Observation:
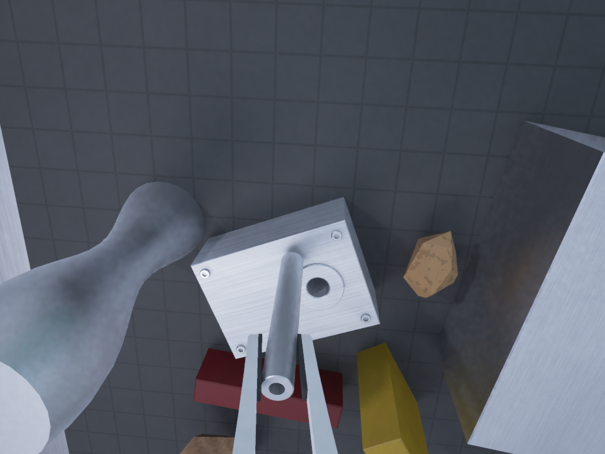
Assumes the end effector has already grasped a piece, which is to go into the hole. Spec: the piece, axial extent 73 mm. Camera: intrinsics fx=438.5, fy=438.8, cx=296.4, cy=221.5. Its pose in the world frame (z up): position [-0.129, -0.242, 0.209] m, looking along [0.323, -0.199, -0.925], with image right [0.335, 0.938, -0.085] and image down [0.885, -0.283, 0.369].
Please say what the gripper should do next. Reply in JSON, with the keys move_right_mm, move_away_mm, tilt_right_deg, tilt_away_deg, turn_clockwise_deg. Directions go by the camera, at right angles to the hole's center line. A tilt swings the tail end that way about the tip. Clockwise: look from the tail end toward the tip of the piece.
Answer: {"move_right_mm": 13.0, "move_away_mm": 13.0, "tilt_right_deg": -2, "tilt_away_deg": -3, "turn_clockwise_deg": 0}

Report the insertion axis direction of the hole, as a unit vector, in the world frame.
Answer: [0.00, 0.00, -1.00]

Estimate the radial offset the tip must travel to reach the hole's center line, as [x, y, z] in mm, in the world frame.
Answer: [17.4, 5.9, 0.0]

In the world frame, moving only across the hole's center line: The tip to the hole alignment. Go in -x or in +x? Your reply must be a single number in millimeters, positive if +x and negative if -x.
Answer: 17

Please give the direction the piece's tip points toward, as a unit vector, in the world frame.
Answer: [-0.07, -0.01, -1.00]

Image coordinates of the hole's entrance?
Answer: [317, 288]

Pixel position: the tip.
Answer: [292, 261]

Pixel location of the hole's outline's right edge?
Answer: [329, 289]

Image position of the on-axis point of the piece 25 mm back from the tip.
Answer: [288, 294]

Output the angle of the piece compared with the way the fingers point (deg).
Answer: 7°

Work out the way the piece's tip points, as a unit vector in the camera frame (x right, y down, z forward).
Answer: [0.05, -0.42, 0.90]

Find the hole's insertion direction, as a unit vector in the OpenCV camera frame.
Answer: [0.08, -0.37, 0.93]

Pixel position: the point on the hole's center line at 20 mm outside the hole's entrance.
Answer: [316, 312]

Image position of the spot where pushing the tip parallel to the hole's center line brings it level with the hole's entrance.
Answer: [292, 258]
